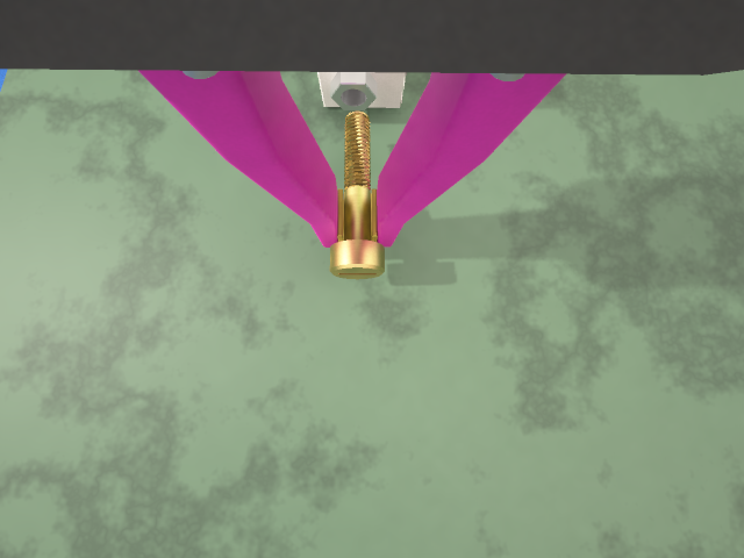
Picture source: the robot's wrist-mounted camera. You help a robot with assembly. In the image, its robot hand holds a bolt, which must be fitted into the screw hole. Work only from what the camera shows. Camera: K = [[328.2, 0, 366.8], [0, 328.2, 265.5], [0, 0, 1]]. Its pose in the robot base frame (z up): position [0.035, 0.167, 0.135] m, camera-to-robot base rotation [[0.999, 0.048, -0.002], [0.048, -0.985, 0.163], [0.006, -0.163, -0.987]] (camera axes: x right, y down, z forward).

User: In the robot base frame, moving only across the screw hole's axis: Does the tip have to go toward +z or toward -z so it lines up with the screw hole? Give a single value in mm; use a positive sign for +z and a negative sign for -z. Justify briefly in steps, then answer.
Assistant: Move to the right ≈ -2.0 mm, along [1.00, 0.04, -0.04]
Move away from the viewer ≈ 1.2 mm, along [-0.04, 0.00, -1.00]
z: -2.0 × -0.04 + 1.2 × -1.0 = -1.1 mm
Answer: -1.1
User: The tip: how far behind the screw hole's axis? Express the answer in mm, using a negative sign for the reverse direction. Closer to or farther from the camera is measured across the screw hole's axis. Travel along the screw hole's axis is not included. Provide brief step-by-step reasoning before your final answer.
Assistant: Tip at (357, 119), screw hole at (353, 98)
Gap along the axis ≈ 11.9 mm
Pushed straight in, it lands at (357, 96)
Its miss has a component of 1.6 px toward the viewer
Scale that way ≈ 1.4 px/mm
Offset = 1.6 / 1.4 = 1.1 mm
Answer: -1.1
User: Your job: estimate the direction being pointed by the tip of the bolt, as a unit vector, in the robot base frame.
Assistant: [-0.05, 0.99, -0.10]
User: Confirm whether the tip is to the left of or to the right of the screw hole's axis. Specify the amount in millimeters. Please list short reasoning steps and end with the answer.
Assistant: Tip at (357, 119), screw hole at (353, 98)
Gap along the axis ≈ 11.9 mm
Pushed straight in, it lands at (357, 96)
Its miss has a component of 4.1 px to the right
Scale that way ≈ 2.09 px/mm
Offset = 4.1 / 2.09 = 2.0 mm
Answer: right, 2.0 mm
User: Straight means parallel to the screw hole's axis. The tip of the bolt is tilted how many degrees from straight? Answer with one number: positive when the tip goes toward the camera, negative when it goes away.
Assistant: -6°
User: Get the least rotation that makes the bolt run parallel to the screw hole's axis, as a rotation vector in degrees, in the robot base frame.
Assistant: [6, 0, -1]
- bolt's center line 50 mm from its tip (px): (357, 217)
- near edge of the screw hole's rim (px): (353, 89)
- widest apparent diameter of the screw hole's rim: 26 px
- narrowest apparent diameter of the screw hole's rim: 17 px
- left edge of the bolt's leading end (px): (345, 119)
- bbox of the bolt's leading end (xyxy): [345, 110, 369, 127]
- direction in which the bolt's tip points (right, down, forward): [-0.01, -0.97, 0.26]
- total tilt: 6 deg
